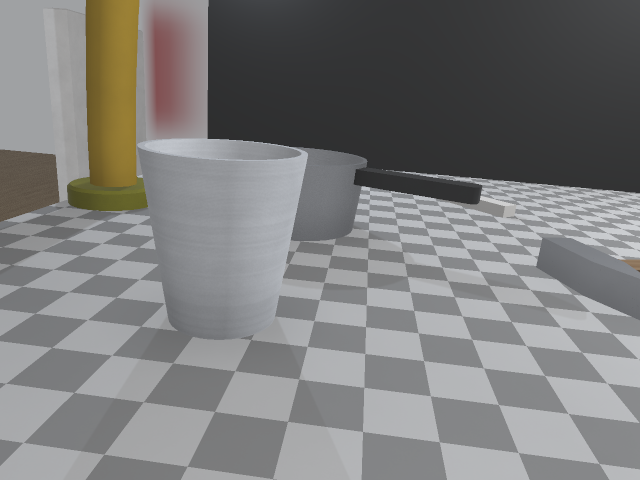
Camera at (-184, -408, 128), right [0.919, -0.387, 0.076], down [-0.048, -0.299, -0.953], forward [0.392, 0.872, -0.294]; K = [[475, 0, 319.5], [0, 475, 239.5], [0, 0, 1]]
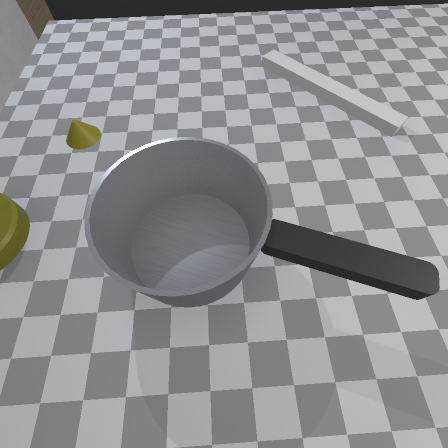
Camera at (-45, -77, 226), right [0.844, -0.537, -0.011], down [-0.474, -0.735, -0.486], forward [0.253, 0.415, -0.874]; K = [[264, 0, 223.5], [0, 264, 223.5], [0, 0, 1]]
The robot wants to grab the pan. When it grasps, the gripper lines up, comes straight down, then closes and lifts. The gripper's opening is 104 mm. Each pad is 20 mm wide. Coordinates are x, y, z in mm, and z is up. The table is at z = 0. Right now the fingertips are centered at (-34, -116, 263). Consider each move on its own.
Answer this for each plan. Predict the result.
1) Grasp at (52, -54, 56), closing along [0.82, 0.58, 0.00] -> It swings in the fingers, since they grip too far from its center of mass.
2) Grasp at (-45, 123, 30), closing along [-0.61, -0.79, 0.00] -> The fingers miss it, and close on air.
